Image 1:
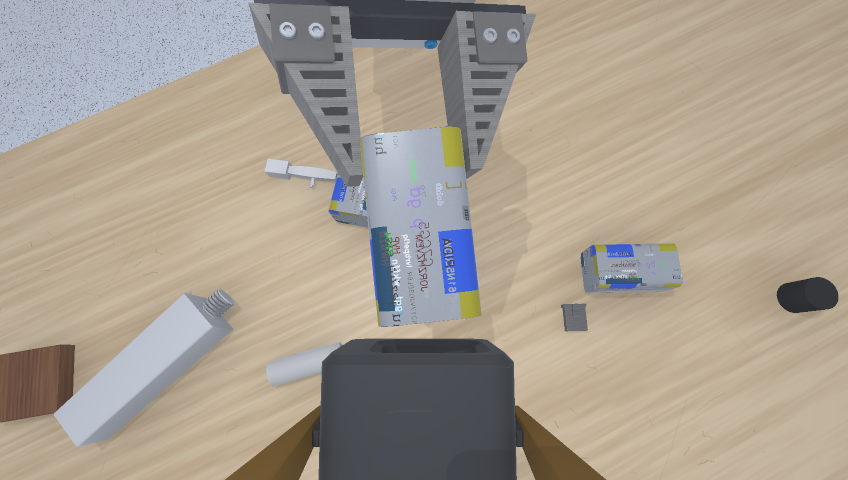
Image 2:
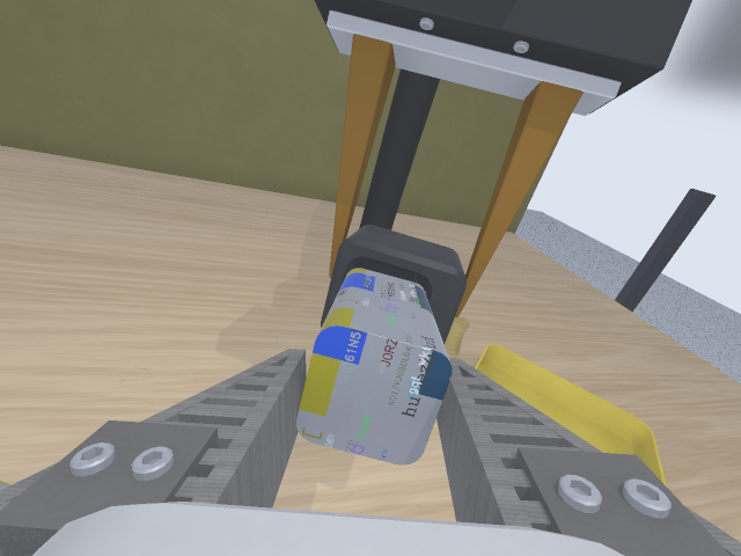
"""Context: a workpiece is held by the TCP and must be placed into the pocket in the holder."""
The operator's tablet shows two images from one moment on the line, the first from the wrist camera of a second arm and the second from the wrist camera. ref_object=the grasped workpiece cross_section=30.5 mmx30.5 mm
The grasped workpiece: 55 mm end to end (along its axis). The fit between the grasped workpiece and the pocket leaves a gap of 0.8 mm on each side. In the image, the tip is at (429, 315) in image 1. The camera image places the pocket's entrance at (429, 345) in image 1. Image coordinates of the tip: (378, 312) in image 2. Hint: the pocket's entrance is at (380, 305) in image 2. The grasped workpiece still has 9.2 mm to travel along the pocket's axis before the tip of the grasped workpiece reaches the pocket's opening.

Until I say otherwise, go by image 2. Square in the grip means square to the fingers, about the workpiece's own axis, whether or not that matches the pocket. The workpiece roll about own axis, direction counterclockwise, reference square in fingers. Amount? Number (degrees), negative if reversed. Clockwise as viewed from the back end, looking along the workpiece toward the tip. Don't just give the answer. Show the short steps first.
Across its tip, its midline runs from (339, 302) to (416, 323)
Square in the fingers, that would run from (338, 310) to (418, 315)
So it's rolled about 13° clockwise
Answer: -13

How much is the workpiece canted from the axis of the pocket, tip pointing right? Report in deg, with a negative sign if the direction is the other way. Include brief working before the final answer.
Tip at (378, 312)
50 mm back along its center line: (372, 386)
If it were straight, that would be at (347, 391)
The difference has a component of 21.0 px right
At about 4.18 px/mm, that's 21.0 / 4.18 = 5.0 mm
Its back end leans asin(5.0 / 50) = 6° that way, so its tip points left
Answer: -6

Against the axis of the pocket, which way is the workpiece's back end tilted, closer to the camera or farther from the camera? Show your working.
Tip at (378, 312)
50 mm back along its center line: (372, 386)
If it were straight, that would be at (347, 391)
The difference has a component of 13.5 px closer to the camera
At about 3.51 px/mm, that's 13.5 / 3.51 = 3.8 mm
Its back end leans asin(3.8 / 50) = 4° that way, so its tip points farther from the camera
Answer: closer

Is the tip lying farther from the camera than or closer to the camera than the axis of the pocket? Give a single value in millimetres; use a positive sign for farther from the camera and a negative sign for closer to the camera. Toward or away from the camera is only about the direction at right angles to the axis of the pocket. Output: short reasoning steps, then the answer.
Image 2: tip at (378, 312), pocket at (380, 305)
Image 1: tip at (429, 315), pocket at (429, 345)
Let g be the gap along the axis, d the offset away from image 2's camera, and s the offset to the right in image 2
s ≈ 0.0 mm
In image 2 it looks 3.0 mm out along the axis: 0.39 g + 0.92 d = 3.0
In image 1 it looks 9.1 mm out along the axis: 0.99 g + 0.11 d + 0.01 s = 9.1
Solving: g = 9.3 mm, d = -0.7 mm
Answer: -0.7

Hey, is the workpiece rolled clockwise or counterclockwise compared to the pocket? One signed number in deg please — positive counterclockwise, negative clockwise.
+1

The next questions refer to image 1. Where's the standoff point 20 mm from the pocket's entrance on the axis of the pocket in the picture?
(429, 281)

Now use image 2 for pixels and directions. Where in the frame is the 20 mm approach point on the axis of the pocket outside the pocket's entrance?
(373, 326)

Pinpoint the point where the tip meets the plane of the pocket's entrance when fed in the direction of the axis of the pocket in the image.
(381, 304)

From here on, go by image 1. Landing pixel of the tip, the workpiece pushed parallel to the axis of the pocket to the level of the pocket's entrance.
(429, 345)
